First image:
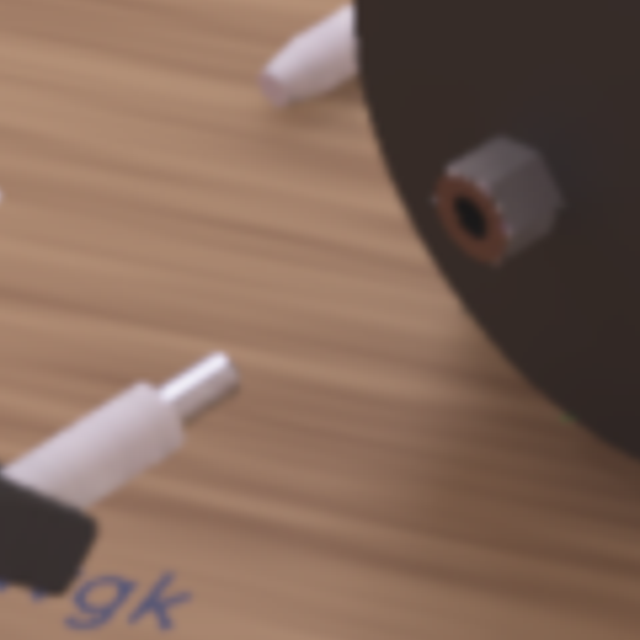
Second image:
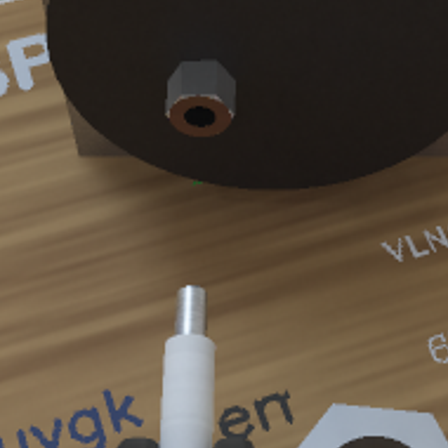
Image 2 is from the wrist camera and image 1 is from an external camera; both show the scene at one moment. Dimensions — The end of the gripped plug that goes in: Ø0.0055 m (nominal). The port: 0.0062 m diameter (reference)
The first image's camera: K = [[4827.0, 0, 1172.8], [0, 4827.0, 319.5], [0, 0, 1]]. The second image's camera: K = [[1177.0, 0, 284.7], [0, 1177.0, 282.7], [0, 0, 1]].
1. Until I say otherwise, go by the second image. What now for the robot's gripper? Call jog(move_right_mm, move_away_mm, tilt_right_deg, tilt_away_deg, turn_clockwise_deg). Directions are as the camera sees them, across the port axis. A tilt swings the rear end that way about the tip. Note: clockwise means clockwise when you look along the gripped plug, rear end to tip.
jog(-0.1, -0.2, 0, 0, 0)
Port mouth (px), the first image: (471, 217)
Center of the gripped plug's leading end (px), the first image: (229, 371)
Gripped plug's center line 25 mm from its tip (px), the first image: (63, 477)
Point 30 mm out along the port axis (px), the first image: (287, 332)
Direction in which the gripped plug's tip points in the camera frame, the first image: [0.62, -0.47, 0.62]
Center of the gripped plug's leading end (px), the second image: (192, 290)
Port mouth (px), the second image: (200, 116)
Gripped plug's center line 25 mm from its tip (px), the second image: (187, 421)
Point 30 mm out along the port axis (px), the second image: (193, 246)
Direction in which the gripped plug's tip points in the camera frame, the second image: [-0.01, -0.85, 0.53]
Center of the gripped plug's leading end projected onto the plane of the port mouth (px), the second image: (200, 117)
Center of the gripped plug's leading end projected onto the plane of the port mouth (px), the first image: (471, 219)
